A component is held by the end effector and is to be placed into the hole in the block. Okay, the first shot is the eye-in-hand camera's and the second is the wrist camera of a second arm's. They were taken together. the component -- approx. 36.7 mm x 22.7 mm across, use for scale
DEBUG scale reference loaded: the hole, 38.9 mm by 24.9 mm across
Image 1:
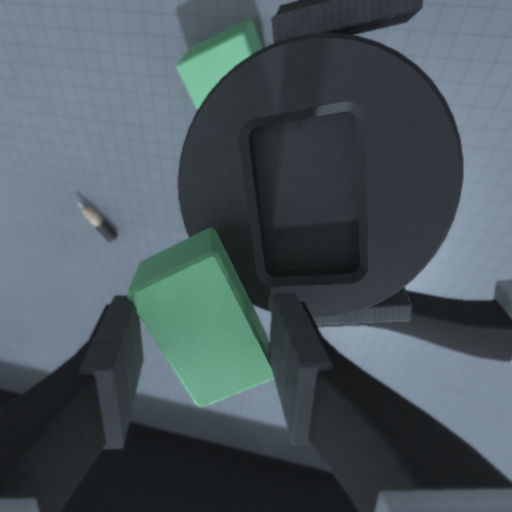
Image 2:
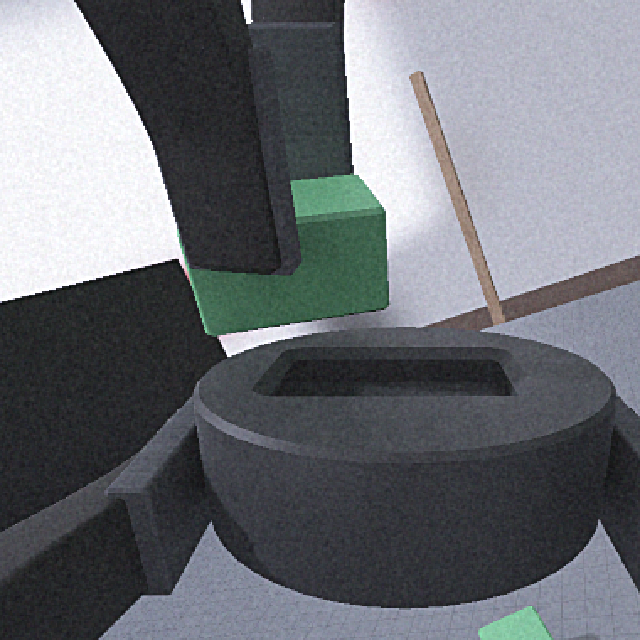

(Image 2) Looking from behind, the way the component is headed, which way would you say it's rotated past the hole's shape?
Counterclockwise.
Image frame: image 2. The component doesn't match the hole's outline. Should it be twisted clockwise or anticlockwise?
clockwise
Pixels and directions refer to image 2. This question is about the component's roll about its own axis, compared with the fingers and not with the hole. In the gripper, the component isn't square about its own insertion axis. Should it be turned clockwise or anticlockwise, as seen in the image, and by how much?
clockwise, 25.7°
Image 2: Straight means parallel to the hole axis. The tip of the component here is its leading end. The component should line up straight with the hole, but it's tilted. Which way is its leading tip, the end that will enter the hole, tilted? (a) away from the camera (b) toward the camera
a
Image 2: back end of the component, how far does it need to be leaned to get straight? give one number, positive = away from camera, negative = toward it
+19.1°
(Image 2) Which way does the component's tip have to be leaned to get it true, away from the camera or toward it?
Toward
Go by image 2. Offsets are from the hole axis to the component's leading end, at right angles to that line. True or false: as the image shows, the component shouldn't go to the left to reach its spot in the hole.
True
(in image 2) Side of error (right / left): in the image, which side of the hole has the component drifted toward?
Left
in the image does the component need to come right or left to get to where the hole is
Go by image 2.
right
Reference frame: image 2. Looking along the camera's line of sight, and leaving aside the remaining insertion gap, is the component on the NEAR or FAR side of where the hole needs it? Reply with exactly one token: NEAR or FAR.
FAR
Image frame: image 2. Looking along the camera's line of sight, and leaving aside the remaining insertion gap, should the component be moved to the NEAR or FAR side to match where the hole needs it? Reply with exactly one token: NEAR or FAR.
NEAR
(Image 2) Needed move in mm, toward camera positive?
31 mm
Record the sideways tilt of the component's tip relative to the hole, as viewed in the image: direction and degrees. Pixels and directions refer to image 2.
Right, 3.2°
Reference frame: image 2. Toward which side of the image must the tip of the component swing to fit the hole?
Left
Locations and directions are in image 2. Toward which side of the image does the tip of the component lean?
Right
